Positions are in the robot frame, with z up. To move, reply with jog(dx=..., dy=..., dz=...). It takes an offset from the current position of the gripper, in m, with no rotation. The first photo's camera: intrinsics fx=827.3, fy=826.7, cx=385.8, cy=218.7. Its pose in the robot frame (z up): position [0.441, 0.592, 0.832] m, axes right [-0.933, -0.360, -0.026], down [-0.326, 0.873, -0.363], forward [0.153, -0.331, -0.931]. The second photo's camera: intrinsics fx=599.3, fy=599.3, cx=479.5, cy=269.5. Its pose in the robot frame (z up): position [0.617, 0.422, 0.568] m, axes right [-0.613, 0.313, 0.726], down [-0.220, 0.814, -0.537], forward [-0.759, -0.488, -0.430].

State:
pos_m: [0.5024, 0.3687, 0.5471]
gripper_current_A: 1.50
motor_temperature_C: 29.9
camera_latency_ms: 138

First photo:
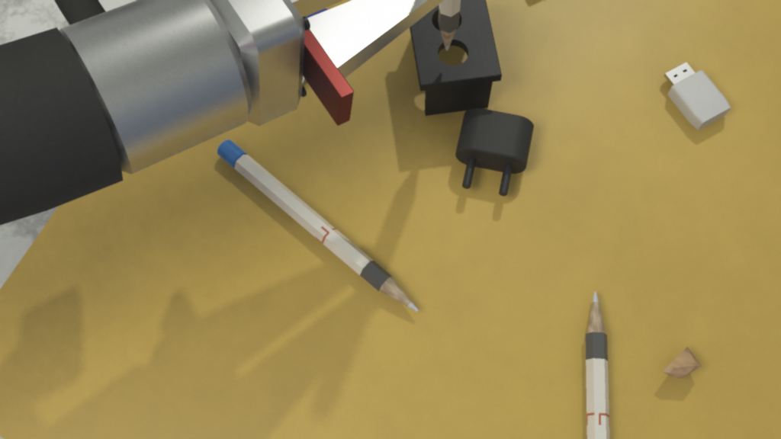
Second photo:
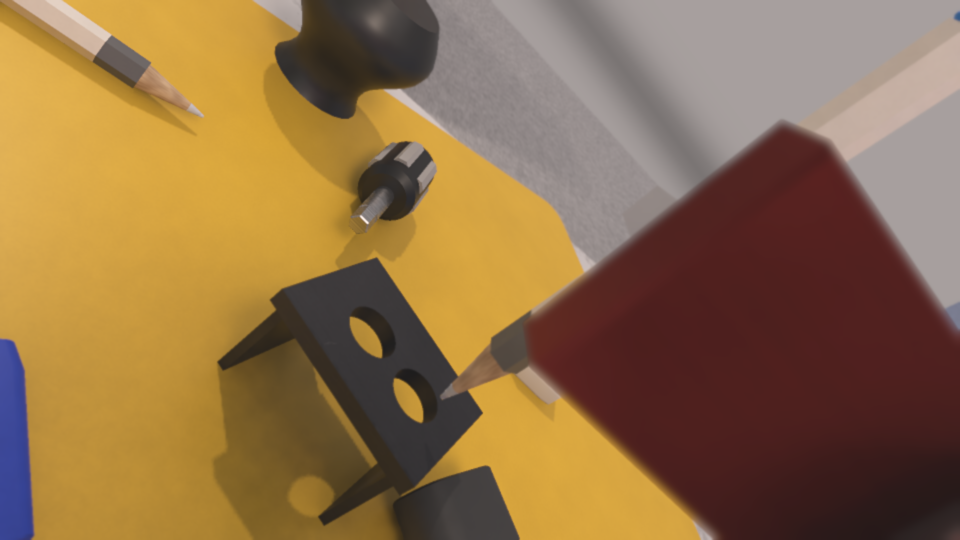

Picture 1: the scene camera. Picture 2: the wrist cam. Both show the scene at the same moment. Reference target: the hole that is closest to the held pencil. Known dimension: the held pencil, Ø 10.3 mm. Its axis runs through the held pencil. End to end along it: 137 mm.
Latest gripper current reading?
1.50 A
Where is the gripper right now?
[0.5024, 0.3687, 0.5471]
